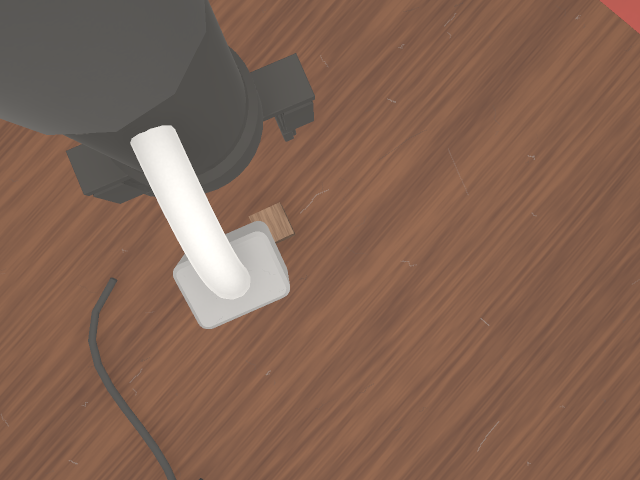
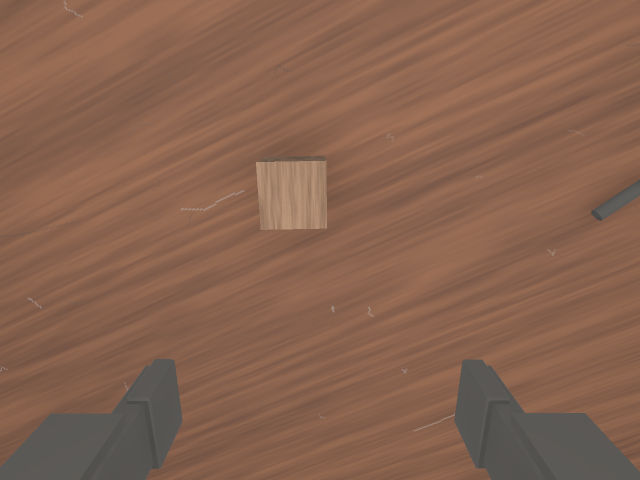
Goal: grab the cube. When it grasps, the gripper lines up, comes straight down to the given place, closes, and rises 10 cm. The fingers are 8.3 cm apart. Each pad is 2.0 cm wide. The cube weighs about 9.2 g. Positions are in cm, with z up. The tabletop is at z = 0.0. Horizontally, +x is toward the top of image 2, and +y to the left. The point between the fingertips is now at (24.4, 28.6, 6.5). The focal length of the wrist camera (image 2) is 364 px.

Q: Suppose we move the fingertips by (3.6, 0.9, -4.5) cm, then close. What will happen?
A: It's held firmly, and lifts cleanly.

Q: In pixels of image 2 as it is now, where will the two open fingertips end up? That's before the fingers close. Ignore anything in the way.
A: (188, 234) and (402, 234)

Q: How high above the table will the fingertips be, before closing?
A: 2.0 cm

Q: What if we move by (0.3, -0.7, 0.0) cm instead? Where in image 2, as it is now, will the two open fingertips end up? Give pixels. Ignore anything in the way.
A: (201, 382) and (481, 382)

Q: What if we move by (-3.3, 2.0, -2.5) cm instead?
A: (161, 418) and (374, 418)
